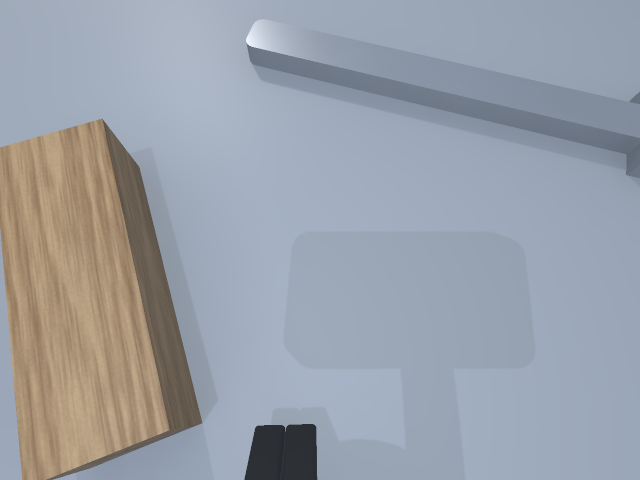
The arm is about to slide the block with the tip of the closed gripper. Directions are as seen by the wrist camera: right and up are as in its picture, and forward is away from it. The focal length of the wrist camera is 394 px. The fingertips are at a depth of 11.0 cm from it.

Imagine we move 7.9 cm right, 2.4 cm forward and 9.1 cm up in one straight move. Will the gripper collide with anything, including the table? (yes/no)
no
